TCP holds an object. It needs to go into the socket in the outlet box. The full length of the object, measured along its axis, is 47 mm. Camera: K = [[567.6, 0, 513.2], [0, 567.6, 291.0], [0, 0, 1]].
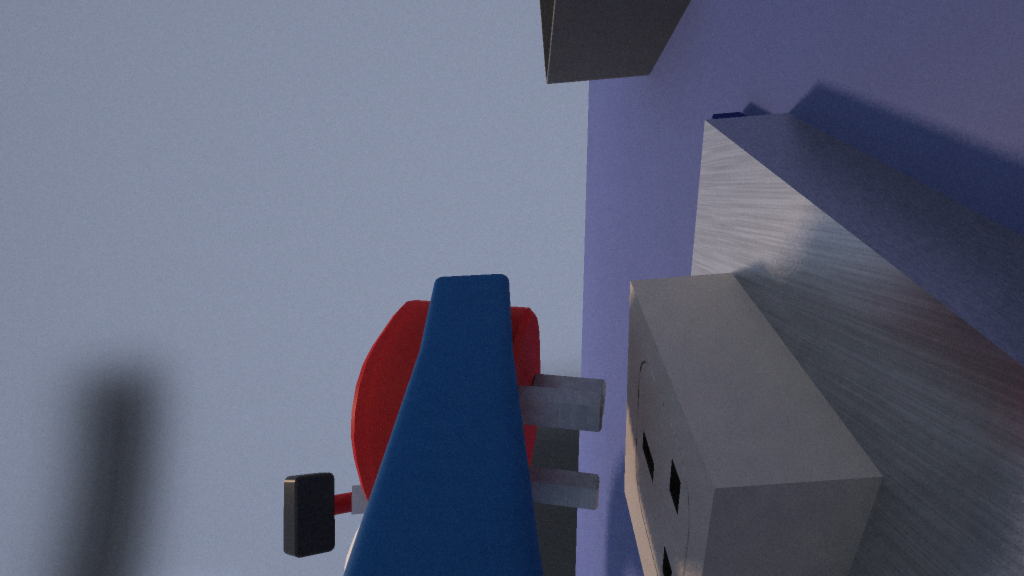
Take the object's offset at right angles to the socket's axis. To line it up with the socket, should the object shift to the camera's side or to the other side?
the camera's side

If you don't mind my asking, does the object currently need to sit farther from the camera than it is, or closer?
closer

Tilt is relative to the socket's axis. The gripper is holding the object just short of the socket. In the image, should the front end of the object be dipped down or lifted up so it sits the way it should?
up

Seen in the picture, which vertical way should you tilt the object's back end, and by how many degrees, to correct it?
Down, 10°

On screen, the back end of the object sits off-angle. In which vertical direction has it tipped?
Up

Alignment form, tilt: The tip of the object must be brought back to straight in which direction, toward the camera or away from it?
The tip must be brought back 7° away from the camera.

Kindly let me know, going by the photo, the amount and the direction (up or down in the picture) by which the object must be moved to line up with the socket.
Down, 13.0 mm
